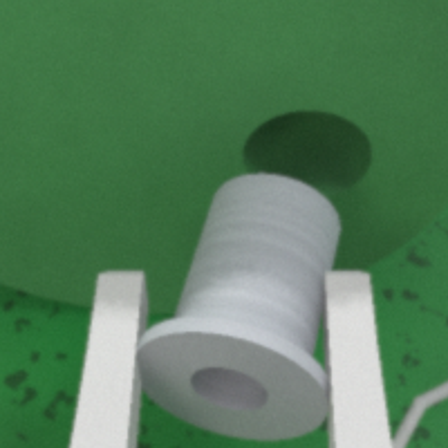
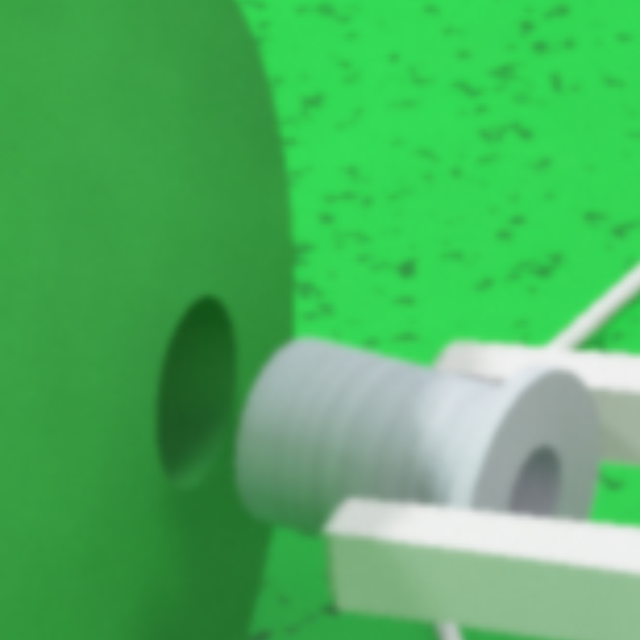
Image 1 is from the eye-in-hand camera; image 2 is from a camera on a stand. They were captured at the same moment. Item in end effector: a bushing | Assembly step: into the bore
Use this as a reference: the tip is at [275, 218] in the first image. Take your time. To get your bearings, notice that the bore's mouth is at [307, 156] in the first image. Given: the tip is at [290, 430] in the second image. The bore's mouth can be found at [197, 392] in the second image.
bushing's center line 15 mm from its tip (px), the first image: [250, 309]
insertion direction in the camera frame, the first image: [0.02, -0.75, 0.66]
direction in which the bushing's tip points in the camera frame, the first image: [0.22, -0.74, 0.63]
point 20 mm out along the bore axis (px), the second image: [394, 417]
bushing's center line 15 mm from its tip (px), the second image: [427, 467]
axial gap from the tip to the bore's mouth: 11 mm
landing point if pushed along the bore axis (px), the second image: [178, 415]
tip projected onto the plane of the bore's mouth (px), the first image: [276, 156]
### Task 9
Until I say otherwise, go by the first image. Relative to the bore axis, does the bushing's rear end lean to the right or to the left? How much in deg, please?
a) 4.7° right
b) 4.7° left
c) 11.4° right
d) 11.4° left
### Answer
d
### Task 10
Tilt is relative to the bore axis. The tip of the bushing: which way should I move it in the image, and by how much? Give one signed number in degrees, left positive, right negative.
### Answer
11.4°
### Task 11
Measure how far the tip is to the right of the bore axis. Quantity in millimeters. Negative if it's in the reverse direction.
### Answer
-4
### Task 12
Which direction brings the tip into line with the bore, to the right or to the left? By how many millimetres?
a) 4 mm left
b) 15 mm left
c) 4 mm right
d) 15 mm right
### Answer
c
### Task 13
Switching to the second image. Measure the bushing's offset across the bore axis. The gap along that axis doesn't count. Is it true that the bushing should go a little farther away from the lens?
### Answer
Yes
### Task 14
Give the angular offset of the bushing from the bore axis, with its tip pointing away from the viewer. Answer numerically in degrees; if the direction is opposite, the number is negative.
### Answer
+9.3
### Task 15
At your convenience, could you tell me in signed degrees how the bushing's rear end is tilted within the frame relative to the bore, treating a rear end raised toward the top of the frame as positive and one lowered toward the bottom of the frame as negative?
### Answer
-6.6°
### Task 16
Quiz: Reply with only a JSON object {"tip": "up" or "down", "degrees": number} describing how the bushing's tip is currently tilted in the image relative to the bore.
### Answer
{"tip": "up", "degrees": 6.6}
